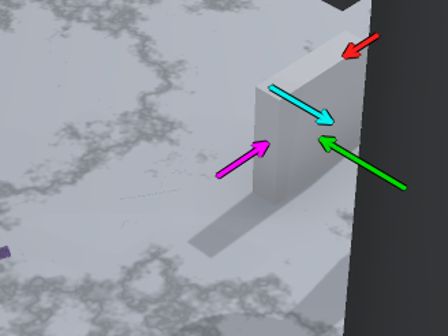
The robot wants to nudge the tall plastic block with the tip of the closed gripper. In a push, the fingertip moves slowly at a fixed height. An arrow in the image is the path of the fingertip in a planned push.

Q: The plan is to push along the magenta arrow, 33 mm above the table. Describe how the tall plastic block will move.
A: It slides along with almost no turn.
